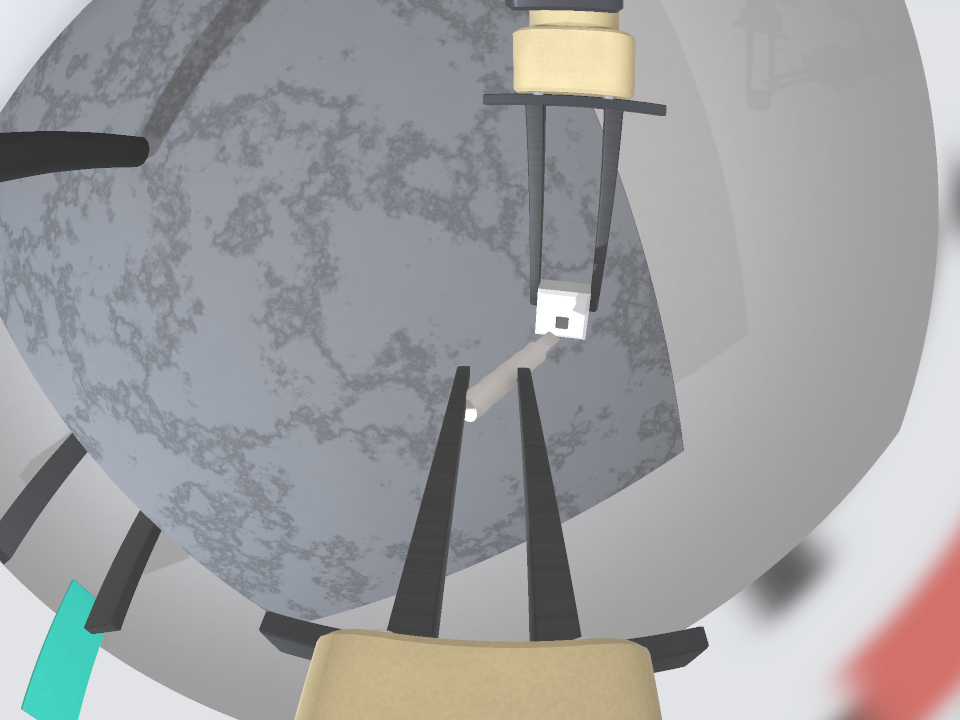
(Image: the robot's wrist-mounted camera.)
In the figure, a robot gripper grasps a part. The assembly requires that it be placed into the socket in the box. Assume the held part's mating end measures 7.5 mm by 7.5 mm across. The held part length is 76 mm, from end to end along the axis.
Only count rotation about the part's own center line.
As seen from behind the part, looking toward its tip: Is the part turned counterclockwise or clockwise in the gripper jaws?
Clockwise

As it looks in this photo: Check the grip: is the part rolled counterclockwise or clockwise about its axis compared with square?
Clockwise
